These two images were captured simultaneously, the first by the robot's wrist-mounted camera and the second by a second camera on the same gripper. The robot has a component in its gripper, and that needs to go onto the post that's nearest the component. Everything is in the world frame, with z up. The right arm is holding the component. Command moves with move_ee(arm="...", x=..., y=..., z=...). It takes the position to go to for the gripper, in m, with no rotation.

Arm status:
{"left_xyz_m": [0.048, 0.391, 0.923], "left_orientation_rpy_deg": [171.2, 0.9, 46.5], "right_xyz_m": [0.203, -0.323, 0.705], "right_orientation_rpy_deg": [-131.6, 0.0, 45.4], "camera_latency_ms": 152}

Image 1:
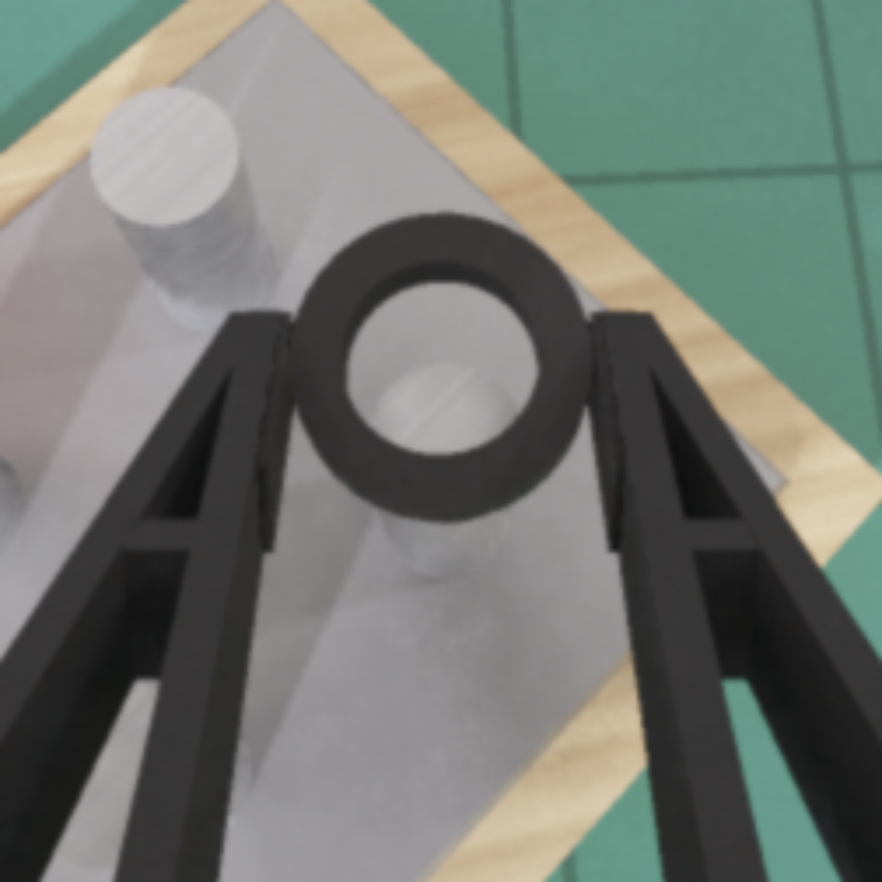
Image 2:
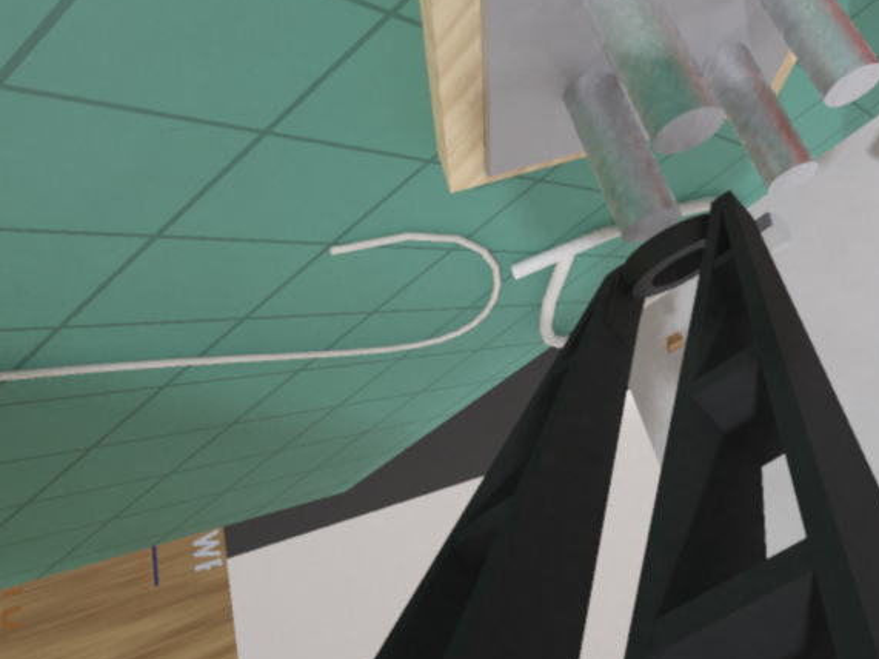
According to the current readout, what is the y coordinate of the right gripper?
-0.323
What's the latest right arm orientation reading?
[-131.6, 0.0, 45.4]
